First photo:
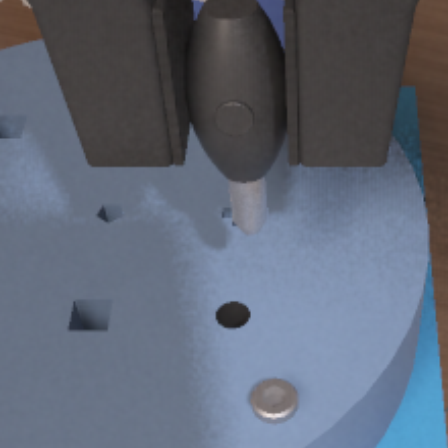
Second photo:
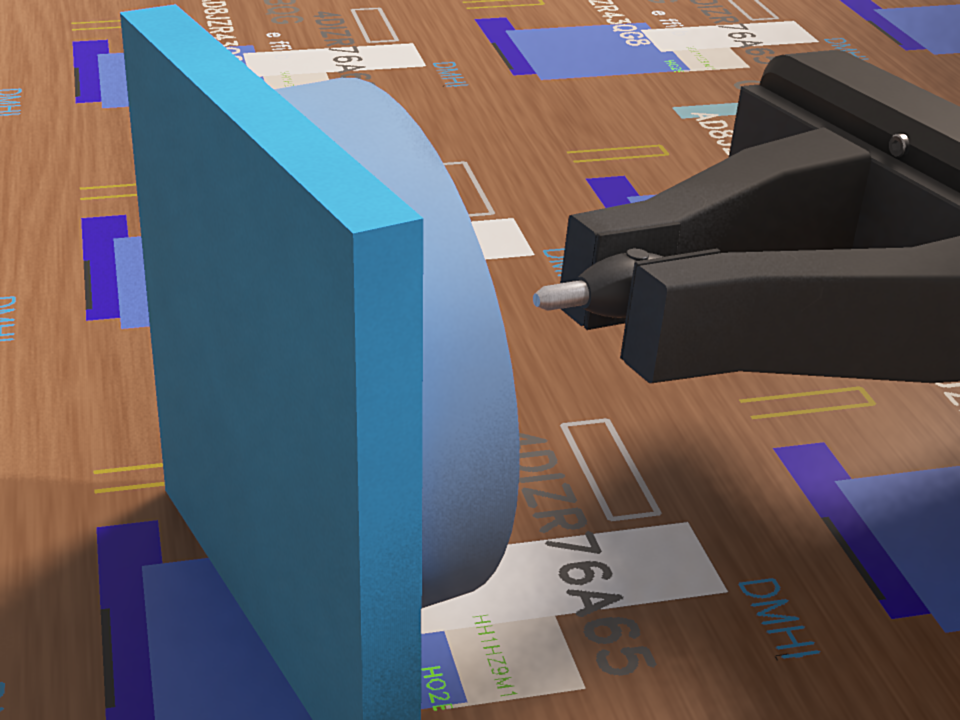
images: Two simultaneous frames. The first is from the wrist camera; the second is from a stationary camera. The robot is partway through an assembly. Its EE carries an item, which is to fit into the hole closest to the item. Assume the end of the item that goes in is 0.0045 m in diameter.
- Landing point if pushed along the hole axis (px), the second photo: (450, 321)
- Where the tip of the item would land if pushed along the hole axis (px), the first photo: (258, 313)
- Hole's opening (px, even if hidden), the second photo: (441, 310)
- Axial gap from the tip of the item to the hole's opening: 1.75 cm
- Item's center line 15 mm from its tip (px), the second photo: (605, 288)
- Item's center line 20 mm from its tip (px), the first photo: (238, 96)
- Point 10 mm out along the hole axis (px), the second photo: (490, 298)
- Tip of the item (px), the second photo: (536, 300)
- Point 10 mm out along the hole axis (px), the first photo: (227, 269)
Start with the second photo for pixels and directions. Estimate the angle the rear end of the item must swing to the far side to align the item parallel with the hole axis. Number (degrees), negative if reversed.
-3
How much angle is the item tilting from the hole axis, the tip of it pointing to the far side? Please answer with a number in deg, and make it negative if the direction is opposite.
-3
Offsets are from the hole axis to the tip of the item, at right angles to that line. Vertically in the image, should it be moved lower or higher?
Higher
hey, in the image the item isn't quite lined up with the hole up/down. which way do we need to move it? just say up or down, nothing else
up
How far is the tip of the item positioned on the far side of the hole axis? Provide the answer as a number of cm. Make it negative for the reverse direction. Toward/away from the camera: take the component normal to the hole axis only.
-0.30
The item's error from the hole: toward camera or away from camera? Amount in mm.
Toward camera, 3.0 mm.
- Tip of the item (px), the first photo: (251, 229)
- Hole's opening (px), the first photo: (232, 315)
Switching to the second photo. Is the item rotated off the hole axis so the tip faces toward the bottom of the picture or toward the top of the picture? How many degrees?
4 degrees up
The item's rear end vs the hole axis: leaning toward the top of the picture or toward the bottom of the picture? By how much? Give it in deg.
4 degrees down
